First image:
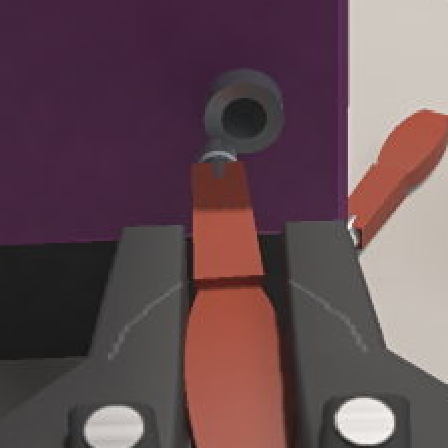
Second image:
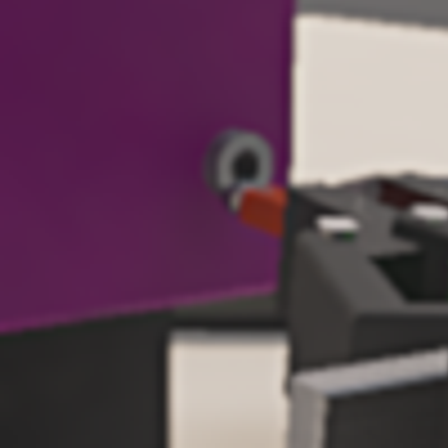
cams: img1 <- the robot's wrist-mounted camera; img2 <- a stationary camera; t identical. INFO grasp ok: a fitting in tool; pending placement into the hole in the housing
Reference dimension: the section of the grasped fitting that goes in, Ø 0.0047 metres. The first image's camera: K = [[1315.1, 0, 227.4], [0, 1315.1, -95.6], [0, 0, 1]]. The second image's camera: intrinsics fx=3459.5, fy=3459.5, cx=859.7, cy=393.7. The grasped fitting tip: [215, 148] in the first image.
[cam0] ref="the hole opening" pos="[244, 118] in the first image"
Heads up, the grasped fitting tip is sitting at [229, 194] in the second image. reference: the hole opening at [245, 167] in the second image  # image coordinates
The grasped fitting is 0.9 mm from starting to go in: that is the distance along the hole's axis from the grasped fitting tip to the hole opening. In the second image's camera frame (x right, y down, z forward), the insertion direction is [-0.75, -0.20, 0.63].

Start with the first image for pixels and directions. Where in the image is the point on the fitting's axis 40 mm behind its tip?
[240, 415]

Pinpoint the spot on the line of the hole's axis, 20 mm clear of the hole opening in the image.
[252, 219]

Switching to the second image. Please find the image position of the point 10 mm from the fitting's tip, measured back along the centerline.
[277, 210]

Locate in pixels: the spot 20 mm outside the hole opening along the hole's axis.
[340, 190]

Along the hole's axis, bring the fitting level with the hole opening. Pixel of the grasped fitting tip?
[225, 193]

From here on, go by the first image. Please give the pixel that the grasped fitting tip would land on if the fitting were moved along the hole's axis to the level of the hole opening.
[215, 144]

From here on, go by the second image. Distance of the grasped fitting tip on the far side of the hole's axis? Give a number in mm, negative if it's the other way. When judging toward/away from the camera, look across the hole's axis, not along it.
-2.4

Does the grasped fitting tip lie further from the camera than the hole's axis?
No

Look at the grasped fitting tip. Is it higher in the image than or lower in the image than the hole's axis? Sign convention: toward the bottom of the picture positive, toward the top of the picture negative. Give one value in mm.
4.1

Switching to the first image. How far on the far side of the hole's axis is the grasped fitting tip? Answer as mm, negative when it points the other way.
3.2

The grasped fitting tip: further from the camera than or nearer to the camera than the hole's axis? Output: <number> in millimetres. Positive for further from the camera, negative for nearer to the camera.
3.2
